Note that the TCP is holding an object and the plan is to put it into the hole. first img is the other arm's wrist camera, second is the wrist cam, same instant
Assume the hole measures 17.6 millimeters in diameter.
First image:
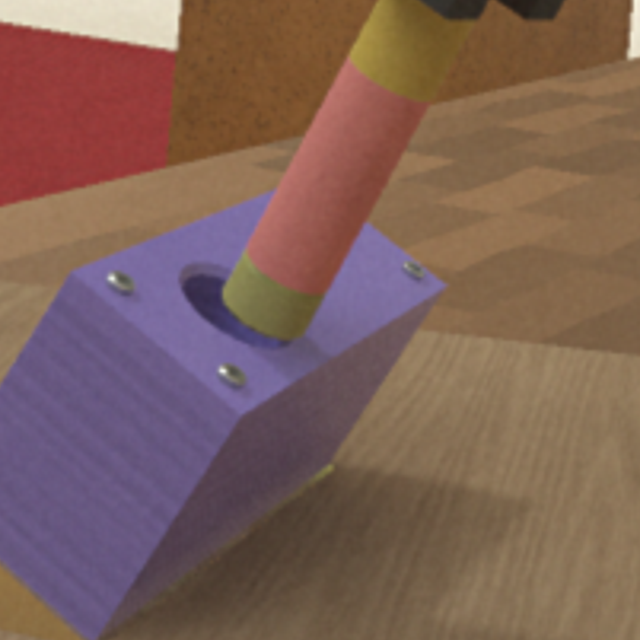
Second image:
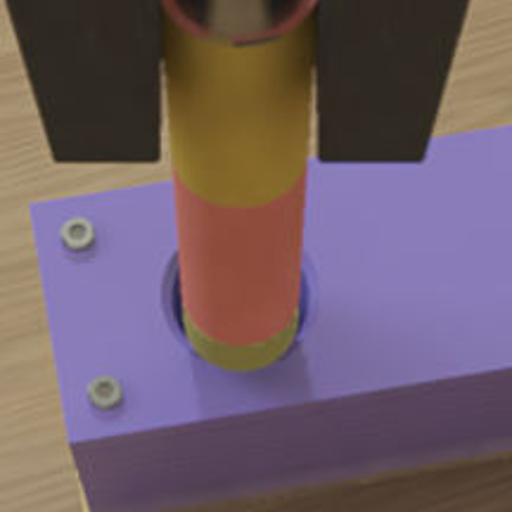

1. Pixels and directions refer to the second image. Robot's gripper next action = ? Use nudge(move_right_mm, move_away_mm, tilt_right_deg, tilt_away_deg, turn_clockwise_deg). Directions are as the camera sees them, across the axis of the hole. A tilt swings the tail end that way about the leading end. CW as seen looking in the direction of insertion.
nudge(-0.1, 4.4, 1, -4, 0)
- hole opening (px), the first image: (237, 305)
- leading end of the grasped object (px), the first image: (261, 316)
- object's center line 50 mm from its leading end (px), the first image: (414, 33)
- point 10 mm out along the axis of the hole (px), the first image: (270, 252)
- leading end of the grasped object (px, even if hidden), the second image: (240, 322)
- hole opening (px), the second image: (240, 293)
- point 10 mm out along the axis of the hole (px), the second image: (241, 263)
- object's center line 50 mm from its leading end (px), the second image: (239, 106)
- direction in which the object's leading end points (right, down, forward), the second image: [0.00, 0.32, 0.95]
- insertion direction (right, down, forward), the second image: [-0.01, 0.25, 0.97]
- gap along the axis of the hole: 1.5 mm
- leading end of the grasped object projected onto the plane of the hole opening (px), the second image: (240, 327)
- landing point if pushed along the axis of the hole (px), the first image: (256, 324)
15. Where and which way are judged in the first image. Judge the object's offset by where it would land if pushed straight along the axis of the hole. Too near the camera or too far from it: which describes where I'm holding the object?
Too near the camera.
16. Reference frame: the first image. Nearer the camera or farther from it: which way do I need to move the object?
Farther from it.
